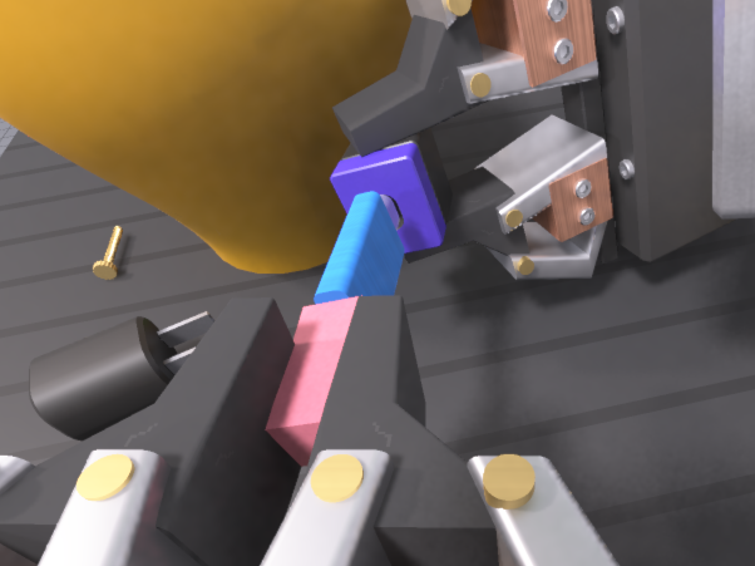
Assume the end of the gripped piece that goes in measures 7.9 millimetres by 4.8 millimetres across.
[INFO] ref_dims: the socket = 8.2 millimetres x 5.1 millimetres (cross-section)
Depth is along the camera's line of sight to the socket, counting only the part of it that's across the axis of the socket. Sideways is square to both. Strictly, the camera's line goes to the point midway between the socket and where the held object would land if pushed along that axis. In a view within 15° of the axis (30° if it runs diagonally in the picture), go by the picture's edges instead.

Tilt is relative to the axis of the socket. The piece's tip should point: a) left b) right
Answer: b

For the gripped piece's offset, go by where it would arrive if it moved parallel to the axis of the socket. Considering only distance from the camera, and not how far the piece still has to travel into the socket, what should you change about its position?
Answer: Move it farther from the camera

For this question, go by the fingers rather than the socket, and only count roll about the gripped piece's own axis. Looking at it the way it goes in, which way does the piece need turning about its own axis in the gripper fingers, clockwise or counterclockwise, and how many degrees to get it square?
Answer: 12.0° clockwise

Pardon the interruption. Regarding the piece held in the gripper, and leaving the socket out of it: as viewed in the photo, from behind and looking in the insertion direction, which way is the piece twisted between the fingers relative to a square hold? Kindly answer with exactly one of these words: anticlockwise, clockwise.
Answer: anticlockwise

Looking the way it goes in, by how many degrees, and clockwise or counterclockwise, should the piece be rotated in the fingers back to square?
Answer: It should be rotated 12.0° clockwise back to square.
